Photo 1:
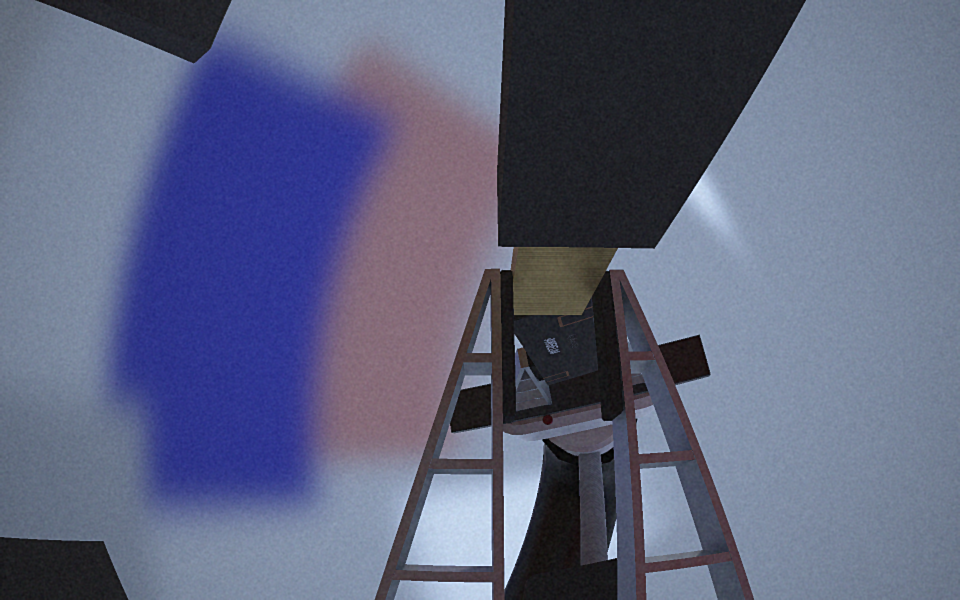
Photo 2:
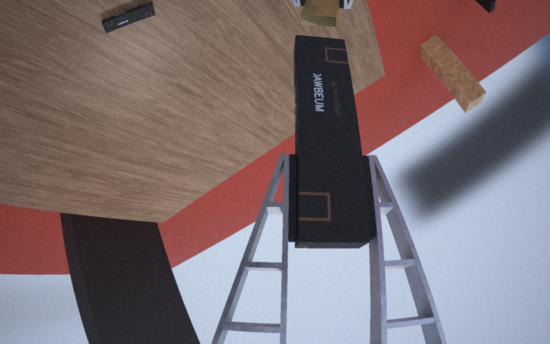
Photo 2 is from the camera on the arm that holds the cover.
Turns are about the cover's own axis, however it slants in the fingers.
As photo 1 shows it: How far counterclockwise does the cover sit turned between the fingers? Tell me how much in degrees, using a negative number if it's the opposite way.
4
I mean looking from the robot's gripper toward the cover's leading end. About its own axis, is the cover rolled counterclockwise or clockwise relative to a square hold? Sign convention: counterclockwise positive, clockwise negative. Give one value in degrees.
-4
